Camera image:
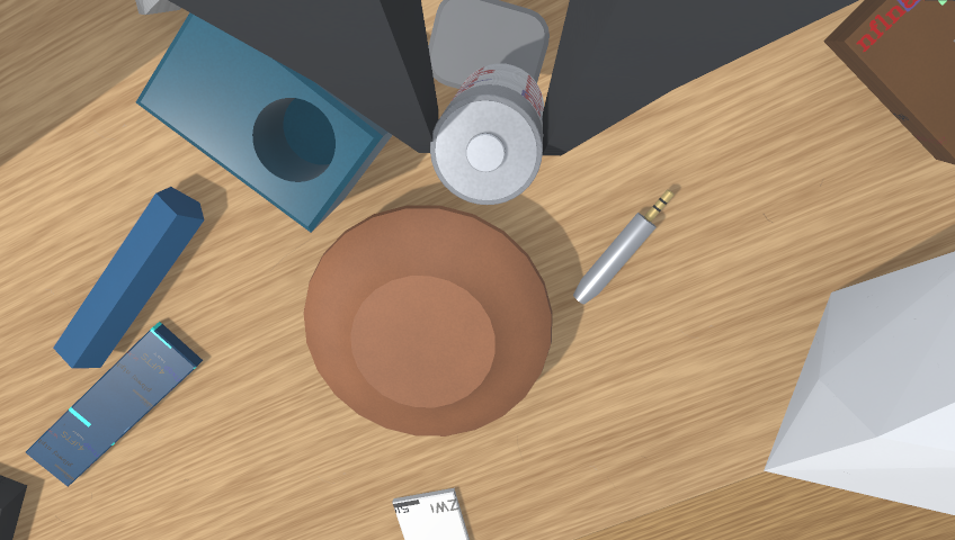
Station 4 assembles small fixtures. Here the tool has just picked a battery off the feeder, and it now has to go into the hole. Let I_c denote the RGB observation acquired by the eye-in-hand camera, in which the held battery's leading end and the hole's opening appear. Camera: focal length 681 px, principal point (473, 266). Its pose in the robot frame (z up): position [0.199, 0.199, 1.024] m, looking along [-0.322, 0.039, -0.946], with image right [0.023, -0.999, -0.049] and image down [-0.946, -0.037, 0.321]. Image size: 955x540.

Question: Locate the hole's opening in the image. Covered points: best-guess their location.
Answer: (294, 140)

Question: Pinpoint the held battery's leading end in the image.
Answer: (500, 108)

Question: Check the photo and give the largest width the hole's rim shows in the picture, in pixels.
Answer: 87 px

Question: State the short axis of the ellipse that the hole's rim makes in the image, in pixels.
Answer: 79 px

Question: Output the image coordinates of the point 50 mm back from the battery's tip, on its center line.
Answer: (485, 152)

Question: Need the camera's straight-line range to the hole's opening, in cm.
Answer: 22.8 cm

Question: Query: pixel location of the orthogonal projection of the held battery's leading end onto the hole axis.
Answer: (285, 144)

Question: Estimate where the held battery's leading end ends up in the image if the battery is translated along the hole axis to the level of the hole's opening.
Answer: (500, 105)

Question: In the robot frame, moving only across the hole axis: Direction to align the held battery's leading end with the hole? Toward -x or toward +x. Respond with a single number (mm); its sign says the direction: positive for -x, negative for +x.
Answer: 12.8

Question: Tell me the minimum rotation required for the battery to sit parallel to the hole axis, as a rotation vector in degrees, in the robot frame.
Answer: [3, 6, 0]

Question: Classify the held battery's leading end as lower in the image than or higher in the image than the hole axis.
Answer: higher

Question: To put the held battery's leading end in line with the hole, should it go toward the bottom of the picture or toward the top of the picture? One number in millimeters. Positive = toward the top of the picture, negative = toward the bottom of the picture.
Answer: -11.3

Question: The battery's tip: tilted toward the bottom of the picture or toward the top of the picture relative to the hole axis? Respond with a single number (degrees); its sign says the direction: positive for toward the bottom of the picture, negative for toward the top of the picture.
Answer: -6

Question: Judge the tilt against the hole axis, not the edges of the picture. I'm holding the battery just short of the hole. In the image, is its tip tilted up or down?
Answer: Up

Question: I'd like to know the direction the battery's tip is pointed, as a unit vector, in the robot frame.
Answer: [0.10, -0.05, -0.99]

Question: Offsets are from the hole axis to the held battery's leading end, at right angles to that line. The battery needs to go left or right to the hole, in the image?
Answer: Left

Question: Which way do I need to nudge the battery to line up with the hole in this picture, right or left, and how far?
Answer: Left, 65.5 mm

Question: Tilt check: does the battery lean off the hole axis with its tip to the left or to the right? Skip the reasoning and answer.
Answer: right

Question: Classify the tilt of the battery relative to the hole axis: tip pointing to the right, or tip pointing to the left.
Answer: right

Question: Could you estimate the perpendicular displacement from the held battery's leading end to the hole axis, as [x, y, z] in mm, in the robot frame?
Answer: [-12.8, 65.2, 0.0]
